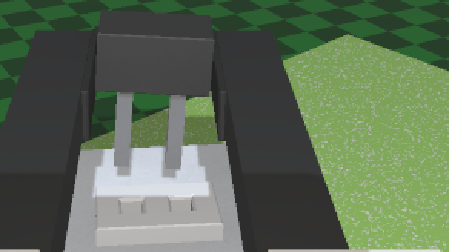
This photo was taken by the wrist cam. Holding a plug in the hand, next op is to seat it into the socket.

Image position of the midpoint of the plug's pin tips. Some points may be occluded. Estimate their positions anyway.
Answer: x=147, y=163
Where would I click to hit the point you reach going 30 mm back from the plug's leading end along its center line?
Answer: x=154, y=47
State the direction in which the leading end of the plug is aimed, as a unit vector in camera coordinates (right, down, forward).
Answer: [-0.06, 0.95, 0.31]
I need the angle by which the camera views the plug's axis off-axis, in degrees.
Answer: 56 degrees
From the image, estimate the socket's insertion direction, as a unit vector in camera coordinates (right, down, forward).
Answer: [0.00, 0.96, 0.27]
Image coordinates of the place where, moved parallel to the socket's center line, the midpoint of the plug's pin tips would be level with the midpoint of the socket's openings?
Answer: x=147, y=213
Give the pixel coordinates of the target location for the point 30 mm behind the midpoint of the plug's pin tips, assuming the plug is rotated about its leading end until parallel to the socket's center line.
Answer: x=146, y=44
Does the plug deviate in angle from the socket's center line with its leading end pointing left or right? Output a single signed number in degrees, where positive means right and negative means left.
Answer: -3
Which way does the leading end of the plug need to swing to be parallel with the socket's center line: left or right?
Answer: Right
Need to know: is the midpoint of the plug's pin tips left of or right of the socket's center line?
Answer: Left
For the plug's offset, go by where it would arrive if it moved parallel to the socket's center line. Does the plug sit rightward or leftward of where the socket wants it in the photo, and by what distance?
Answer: Leftward, 2.3 mm
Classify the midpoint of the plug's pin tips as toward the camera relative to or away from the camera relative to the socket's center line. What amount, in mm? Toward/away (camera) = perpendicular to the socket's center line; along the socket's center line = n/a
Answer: Toward, 3.9 mm
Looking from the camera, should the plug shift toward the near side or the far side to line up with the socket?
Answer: Far side
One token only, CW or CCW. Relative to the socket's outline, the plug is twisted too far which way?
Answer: CW
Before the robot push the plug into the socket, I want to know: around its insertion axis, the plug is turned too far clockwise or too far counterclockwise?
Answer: Too far clockwise
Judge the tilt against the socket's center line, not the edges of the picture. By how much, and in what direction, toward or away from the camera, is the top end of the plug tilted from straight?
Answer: 2° toward the camera
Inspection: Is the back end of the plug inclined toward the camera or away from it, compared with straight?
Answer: The back end is inclined 2° toward the camera.
